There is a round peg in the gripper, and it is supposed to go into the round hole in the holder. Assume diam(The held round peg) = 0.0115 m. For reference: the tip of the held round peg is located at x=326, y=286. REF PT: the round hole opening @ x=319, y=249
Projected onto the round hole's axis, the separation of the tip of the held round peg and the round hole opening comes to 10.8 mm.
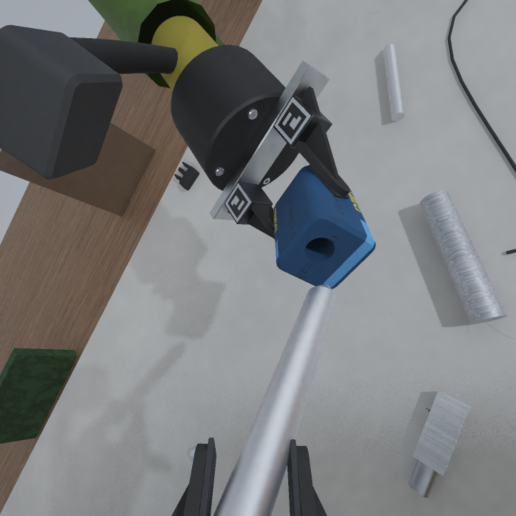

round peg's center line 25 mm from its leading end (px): x=309, y=333
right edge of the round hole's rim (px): x=334, y=246
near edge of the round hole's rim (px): x=317, y=238
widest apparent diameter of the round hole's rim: 30 px
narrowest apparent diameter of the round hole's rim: 23 px
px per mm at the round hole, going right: 2.6
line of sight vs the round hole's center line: 38°
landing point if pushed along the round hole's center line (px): x=322, y=268
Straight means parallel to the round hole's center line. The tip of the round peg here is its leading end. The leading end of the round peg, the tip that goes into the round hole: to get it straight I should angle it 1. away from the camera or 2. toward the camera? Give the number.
2
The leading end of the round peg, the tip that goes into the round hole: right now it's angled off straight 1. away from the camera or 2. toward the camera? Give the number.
1
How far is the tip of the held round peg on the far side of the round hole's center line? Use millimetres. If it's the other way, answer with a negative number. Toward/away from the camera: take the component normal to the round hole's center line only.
10.1
